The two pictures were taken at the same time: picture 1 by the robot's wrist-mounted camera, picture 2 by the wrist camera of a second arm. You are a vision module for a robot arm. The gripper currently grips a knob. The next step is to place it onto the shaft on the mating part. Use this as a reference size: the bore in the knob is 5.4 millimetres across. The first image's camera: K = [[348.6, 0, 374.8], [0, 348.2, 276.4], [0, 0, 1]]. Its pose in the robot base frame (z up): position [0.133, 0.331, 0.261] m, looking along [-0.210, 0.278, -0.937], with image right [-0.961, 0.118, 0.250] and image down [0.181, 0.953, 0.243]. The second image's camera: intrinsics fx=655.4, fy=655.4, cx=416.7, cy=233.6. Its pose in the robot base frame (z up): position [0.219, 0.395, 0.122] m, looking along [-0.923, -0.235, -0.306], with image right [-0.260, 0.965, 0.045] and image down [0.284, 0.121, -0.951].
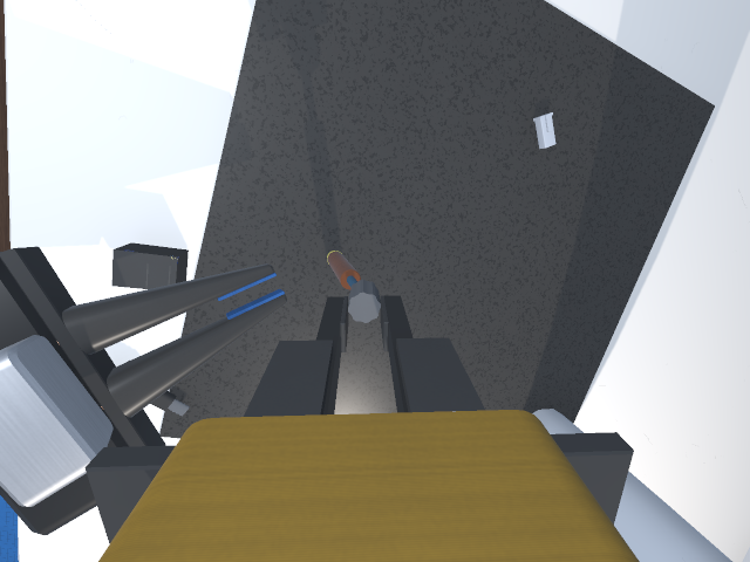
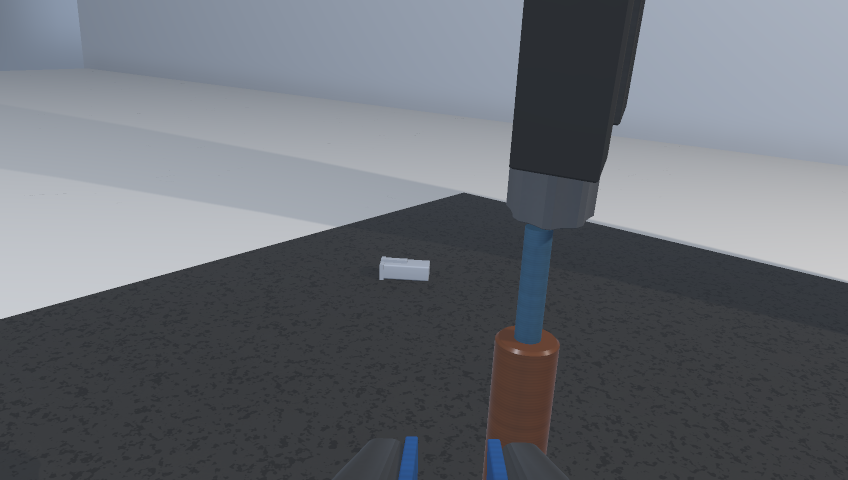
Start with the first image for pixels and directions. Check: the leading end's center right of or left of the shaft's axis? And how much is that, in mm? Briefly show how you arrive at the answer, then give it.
Leading end at (364, 293), shaft at (358, 290)
Gap along the axis ≈ 2.8 mm
Pushed straight on, it lands at (362, 291)
Its miss has a component of 4.4 px right
Scale that way ≈ 1.86 px/mm
Offset = 4.4 / 1.86 = 2.4 mm
Final answer: Right, 2.4 mm
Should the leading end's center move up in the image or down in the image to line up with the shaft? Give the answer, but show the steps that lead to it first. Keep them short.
Leading end at (364, 293), shaft at (358, 290)
Gap along the axis ≈ 2.8 mm
Pushed straight on, it lands at (362, 291)
Its miss has a component of 1.9 px down in the image
Scale that way ≈ 1.81 px/mm
Offset = 1.9 / 1.81 = 1.0 mm
Final answer: Up
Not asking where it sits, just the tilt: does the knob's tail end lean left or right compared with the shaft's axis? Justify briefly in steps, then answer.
Leading end at (364, 293)
10 mm back along its center line: (364, 300)
If it were straight, that would be at (368, 299)
The difference has a component of 4.3 px left
At about 1.97 px/mm, that's 4.3 / 1.97 = 2.2 mm
Its tail end leans asin(2.2 / 10) = 13° that way, so its leading end points right
Final answer: Left
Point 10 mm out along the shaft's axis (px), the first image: (362, 295)
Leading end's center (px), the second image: (549, 209)
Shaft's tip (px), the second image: (539, 227)
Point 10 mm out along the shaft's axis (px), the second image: (545, 172)
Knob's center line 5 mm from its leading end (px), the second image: (552, 185)
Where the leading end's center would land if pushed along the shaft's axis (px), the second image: (547, 224)
